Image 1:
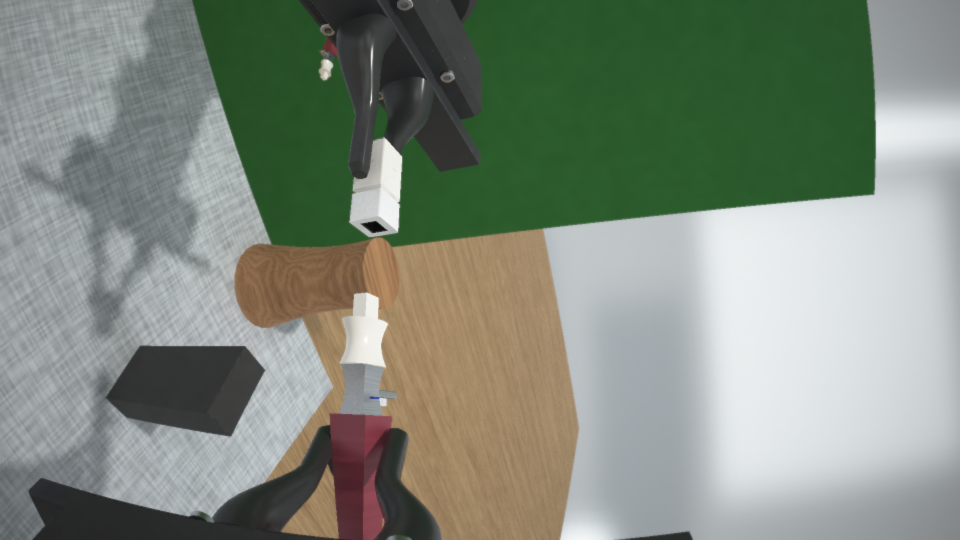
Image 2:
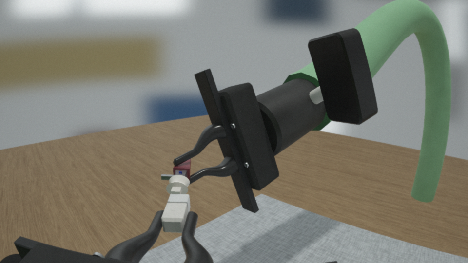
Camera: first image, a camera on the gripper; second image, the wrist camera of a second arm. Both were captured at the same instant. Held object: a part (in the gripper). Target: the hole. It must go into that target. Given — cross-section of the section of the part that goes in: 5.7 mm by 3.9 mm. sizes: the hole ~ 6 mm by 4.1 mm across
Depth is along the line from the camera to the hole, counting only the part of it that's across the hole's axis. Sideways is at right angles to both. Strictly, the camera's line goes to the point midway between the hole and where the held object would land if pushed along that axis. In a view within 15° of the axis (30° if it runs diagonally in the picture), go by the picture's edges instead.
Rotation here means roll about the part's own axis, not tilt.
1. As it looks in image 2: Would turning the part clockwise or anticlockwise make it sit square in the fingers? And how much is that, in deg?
21° anticlockwise
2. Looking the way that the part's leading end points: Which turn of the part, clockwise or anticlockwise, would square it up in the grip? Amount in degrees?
21° clockwise
